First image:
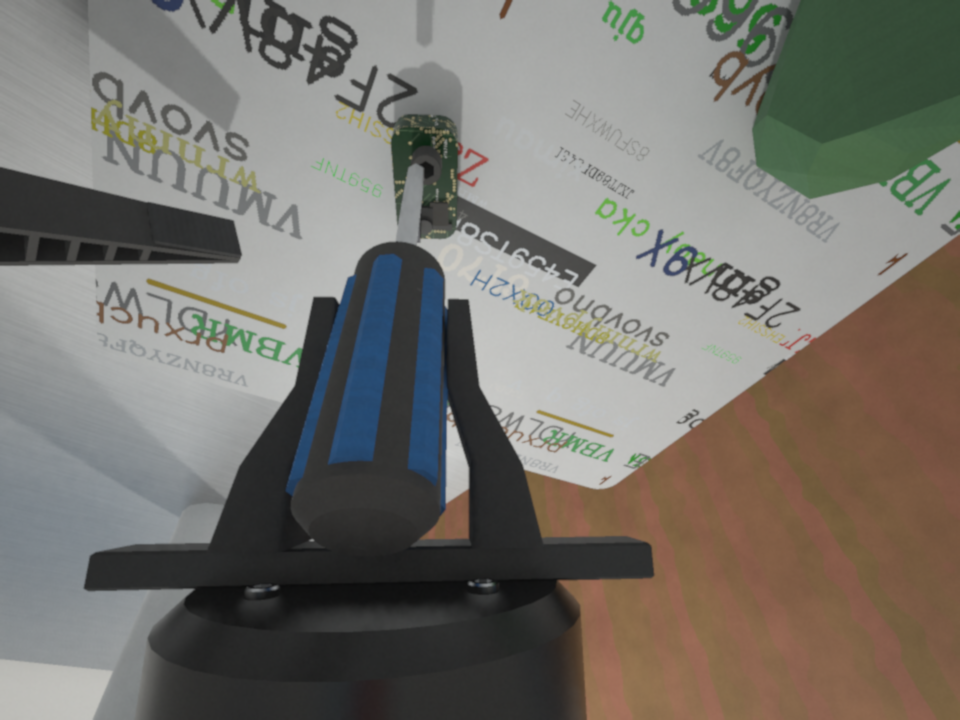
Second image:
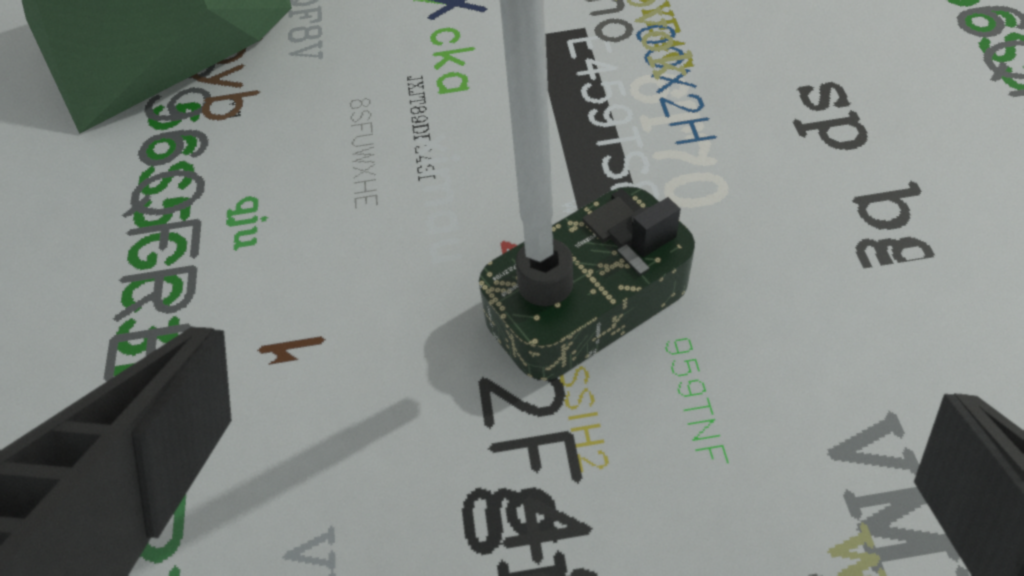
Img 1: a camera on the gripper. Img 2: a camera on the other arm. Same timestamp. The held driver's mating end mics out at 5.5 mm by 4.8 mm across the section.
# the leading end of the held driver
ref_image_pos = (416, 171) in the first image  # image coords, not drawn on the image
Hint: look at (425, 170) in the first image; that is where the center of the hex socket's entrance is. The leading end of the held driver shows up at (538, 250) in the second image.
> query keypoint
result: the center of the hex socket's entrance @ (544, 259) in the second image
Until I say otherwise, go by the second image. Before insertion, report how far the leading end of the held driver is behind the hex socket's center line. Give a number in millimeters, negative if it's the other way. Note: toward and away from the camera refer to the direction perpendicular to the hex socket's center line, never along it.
-3.7
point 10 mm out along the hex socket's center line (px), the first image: (424, 182)
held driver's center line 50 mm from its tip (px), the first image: (404, 253)
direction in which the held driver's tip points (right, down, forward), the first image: [-0.04, -0.70, 0.71]
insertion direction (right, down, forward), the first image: [-0.04, -0.70, 0.71]
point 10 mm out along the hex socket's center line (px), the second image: (542, 226)
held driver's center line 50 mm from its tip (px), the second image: (522, 13)
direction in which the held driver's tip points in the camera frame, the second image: [0.07, 0.56, 0.82]
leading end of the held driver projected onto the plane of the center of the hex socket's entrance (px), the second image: (540, 275)
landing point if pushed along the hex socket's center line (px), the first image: (417, 162)
